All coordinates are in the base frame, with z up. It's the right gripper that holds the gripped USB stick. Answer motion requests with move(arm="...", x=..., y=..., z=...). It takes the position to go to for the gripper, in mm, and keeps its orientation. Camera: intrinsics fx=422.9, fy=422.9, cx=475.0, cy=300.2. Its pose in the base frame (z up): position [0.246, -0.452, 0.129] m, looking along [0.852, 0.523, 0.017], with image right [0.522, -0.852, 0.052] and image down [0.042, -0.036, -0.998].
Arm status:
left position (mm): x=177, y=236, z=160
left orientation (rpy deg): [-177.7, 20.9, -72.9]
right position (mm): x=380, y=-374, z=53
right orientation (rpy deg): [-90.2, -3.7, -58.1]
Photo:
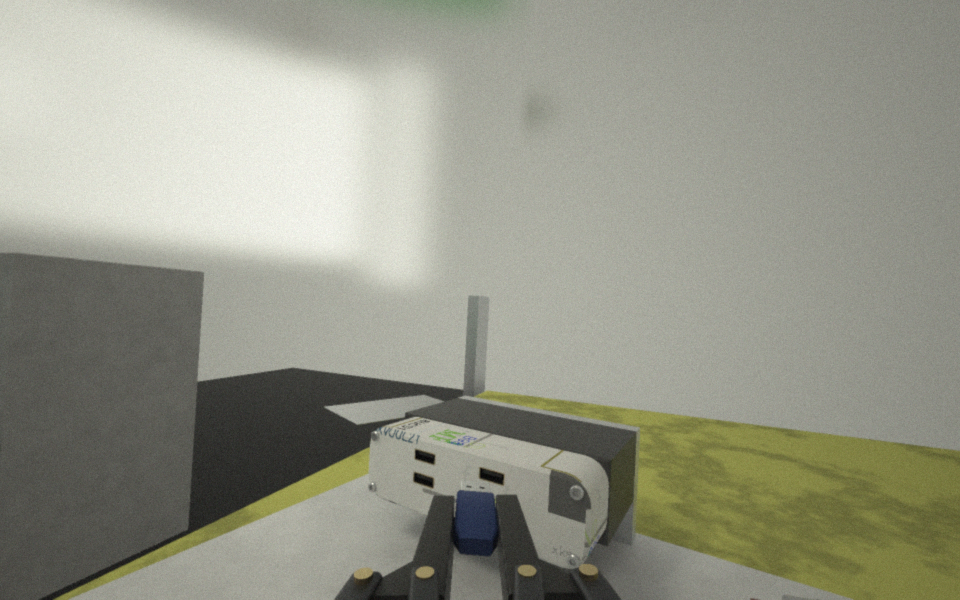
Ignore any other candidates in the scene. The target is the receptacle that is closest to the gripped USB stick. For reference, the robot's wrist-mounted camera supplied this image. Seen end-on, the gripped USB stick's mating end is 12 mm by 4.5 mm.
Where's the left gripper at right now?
x=177, y=236, z=160
